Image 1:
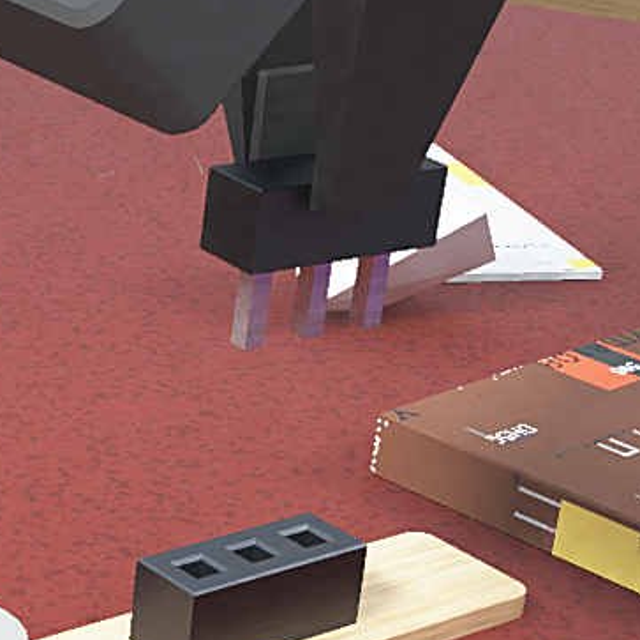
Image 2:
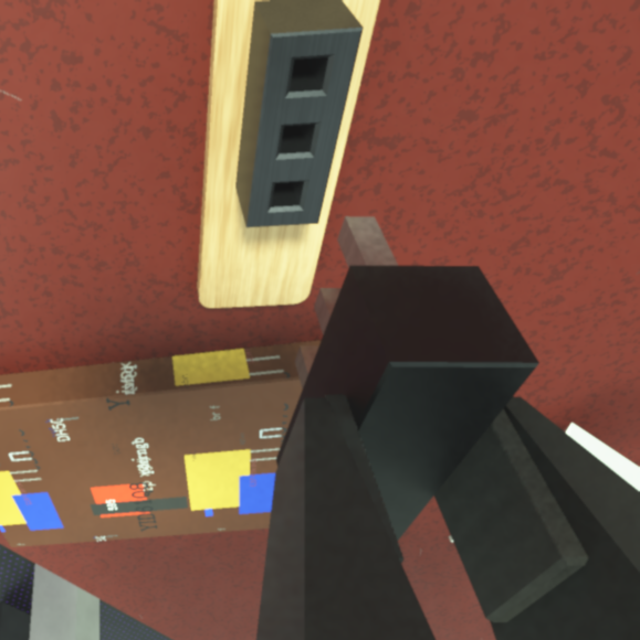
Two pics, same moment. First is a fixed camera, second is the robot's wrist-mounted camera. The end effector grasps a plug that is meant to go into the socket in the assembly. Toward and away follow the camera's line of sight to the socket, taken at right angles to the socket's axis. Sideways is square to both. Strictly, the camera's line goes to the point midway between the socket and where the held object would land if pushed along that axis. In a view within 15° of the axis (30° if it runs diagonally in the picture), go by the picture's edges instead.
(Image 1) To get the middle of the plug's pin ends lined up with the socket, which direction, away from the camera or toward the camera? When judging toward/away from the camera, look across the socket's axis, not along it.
away
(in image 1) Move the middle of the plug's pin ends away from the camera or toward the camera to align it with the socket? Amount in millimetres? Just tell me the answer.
away, 2.0 mm
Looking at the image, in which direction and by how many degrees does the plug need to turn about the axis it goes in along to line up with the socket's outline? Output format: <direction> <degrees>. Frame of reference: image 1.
counterclockwise 4
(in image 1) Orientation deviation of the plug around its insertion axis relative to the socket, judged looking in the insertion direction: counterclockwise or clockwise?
clockwise
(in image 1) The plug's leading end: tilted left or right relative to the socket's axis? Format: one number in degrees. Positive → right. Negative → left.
-1
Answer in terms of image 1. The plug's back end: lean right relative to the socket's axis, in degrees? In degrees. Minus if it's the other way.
+1
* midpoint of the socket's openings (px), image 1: (254, 550)
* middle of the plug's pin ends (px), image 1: (306, 334)
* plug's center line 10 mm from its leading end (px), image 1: (314, 275)
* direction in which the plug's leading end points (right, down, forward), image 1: [-0.06, 0.89, 0.44]
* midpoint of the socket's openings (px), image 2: (297, 141)
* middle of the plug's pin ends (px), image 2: (329, 297)
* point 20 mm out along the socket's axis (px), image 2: (325, 204)
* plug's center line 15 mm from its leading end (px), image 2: (359, 381)
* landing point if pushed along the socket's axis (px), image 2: (273, 149)
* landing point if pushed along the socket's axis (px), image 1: (276, 558)
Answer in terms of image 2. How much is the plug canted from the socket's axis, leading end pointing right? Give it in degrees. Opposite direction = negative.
+1
